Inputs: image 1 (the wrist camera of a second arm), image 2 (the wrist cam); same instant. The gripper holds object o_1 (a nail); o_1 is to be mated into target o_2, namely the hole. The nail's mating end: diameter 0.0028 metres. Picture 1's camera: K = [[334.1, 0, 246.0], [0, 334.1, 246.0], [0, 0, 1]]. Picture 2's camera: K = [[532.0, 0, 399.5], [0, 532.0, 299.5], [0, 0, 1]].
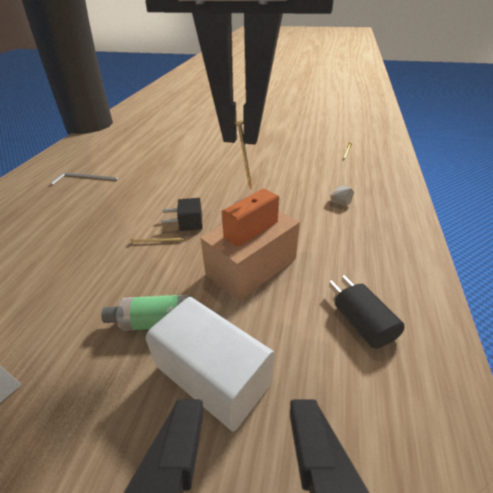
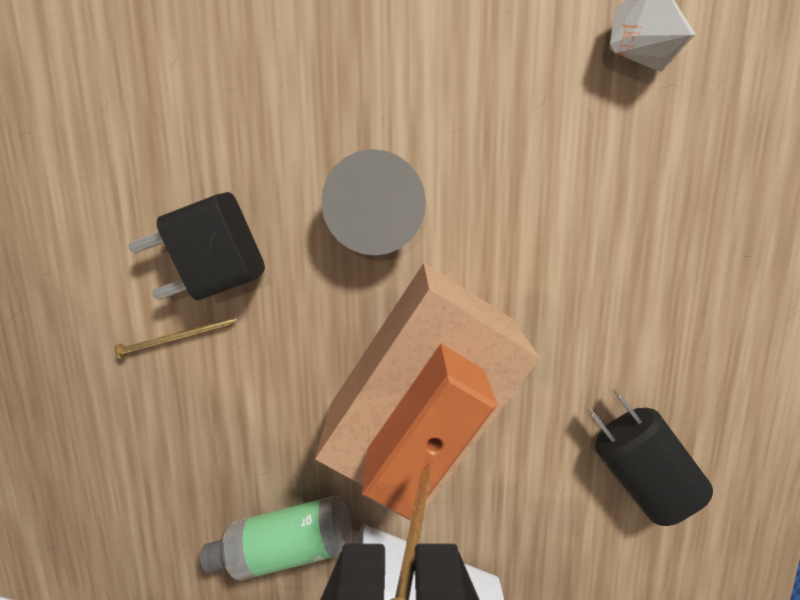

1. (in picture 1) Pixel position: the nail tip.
(251, 189)
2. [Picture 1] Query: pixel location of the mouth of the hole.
(254, 200)
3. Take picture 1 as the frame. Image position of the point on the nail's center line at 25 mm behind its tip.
(245, 158)
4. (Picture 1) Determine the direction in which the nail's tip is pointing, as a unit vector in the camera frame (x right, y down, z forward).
[0.16, 0.78, 0.60]
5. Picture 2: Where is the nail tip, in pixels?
(428, 463)
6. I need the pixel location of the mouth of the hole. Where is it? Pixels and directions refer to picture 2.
(434, 445)
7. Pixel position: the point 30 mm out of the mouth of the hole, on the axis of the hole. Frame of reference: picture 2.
(442, 513)
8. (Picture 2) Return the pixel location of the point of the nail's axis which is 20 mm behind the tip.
(419, 509)
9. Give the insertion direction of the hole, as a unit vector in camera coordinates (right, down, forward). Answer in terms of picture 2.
[0.00, -0.27, 0.96]
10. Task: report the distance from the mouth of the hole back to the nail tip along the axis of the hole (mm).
9
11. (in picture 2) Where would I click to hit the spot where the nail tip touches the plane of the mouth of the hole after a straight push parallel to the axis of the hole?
(426, 445)
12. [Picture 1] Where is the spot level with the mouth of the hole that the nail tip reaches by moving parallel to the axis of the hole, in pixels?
(251, 200)
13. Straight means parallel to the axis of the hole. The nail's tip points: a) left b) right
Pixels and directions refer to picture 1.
b
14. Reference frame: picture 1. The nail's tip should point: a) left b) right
a
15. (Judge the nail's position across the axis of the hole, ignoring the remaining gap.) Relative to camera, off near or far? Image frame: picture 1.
Far
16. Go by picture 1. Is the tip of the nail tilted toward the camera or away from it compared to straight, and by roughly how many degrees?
Toward the camera, 3°
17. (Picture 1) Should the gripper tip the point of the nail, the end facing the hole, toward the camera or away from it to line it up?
Away from it
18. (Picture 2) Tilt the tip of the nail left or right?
Left
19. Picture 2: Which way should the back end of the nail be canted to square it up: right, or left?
It should be canted right.
